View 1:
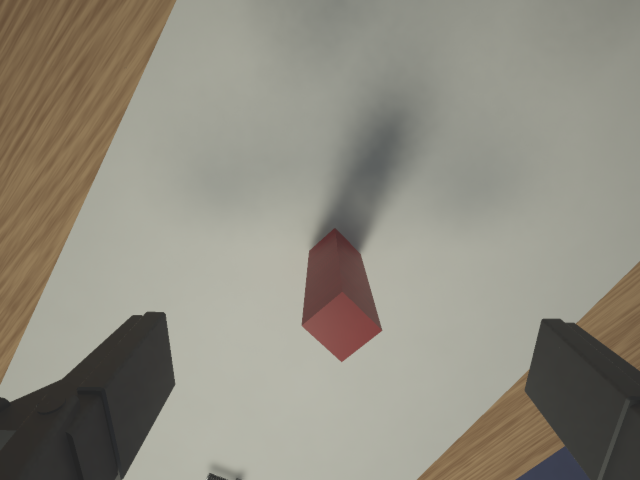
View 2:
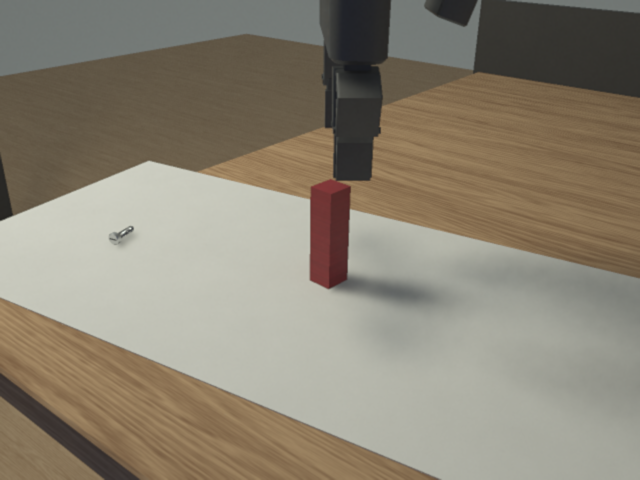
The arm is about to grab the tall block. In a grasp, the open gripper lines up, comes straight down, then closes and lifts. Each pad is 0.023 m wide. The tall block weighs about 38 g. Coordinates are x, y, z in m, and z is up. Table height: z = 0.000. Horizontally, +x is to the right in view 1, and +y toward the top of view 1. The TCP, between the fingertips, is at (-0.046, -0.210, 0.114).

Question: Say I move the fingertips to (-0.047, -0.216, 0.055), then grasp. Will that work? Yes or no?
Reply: Yes

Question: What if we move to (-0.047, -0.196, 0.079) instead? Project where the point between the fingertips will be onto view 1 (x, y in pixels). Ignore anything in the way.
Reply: (344, 266)

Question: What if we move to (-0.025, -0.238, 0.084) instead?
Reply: (397, 367)

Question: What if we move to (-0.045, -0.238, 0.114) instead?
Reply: (353, 426)
